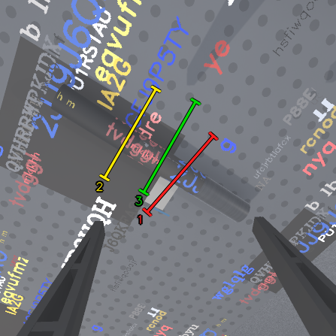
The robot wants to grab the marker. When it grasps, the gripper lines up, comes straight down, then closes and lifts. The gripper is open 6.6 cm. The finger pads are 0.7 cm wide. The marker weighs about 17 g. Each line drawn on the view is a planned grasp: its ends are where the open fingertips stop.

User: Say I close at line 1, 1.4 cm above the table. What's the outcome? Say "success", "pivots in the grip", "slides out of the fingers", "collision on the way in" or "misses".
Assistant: slides out of the fingers
